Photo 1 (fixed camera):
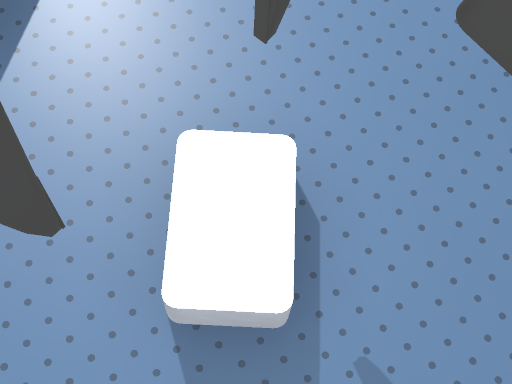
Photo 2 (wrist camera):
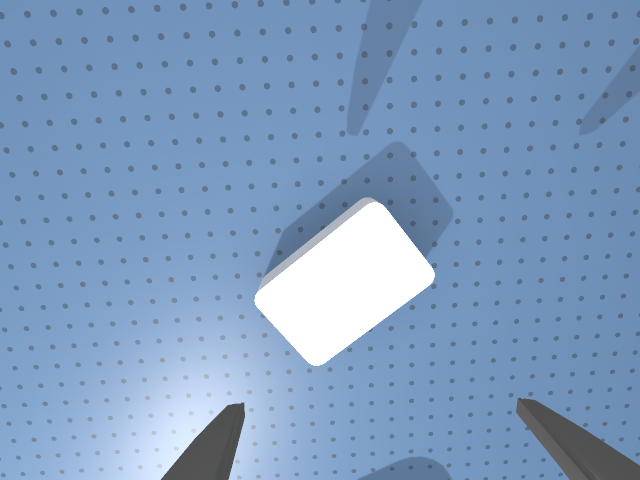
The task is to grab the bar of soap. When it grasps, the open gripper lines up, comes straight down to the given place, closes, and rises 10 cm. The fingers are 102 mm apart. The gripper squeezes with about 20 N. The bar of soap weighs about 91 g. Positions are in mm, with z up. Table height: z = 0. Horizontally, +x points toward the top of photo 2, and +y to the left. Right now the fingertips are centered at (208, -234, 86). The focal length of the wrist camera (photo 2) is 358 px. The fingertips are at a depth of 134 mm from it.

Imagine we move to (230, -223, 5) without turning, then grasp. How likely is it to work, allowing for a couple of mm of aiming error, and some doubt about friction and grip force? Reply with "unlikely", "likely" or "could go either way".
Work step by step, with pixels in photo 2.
Open fingertips: (250, 282) and (426, 280)
Their height above the table: 5 mm
Way in: clear.
The fingers overlap it by 19 mm from their tips.
Width at the pads: 91 mm
Once gripped, the pads press on it about 15° from head-on.
Weight: about 91 g
Center of mass: (342, 280), 3 mm horizontally from the middle of where it's gripped
The pads can hold that.
Answer: likely

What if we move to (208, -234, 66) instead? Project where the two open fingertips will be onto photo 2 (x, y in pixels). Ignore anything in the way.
(253, 377) and (490, 374)
